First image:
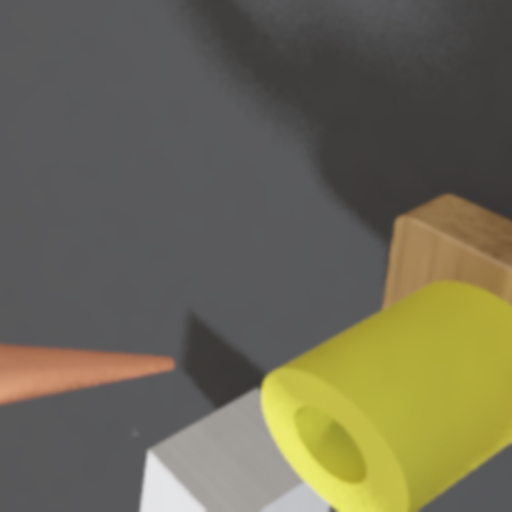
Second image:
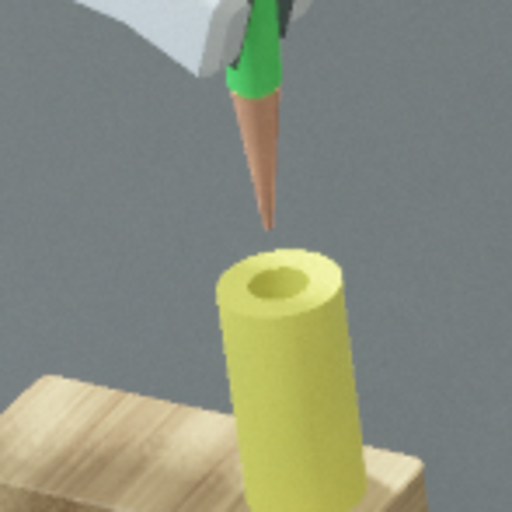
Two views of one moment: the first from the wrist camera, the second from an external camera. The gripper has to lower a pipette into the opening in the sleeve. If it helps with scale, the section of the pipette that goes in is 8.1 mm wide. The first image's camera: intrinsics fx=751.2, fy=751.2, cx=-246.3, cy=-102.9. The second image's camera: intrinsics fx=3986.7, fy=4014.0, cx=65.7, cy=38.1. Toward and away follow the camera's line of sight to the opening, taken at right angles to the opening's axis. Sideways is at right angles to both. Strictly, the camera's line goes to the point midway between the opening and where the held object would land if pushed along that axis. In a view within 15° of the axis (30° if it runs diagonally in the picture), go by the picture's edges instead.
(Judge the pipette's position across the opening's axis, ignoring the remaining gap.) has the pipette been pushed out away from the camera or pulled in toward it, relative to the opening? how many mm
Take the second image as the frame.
pulled in toward the camera, 20.0 mm

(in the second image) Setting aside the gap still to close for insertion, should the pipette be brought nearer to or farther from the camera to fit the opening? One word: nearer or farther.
farther

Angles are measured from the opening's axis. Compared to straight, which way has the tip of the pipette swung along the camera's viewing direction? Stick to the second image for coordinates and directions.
Away from the camera

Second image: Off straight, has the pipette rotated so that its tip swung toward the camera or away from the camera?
Away from the camera

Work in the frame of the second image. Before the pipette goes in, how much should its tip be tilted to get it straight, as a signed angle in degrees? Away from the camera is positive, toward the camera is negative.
-16°

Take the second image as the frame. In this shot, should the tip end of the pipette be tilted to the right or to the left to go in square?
It should be tilted to the right.

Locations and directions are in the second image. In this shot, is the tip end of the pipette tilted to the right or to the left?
It's tilted to the left.

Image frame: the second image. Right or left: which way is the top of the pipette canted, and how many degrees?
Right, 2 degrees
